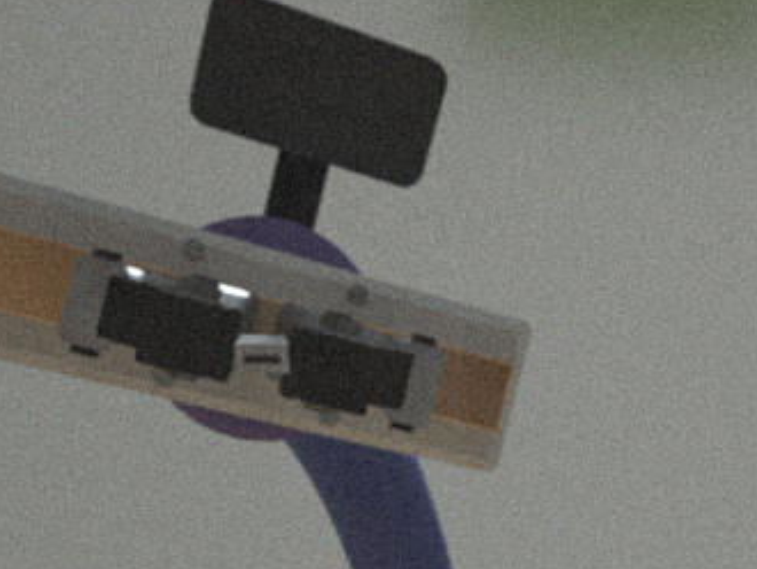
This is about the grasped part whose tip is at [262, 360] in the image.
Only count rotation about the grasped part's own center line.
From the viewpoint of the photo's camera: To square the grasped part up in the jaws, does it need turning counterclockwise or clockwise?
Clockwise
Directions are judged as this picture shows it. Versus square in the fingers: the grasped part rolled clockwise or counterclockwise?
Counterclockwise
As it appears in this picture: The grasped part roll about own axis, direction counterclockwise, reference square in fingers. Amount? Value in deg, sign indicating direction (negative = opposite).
14.2
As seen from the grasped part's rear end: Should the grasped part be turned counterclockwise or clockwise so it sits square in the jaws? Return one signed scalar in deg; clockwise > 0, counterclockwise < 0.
-14.2
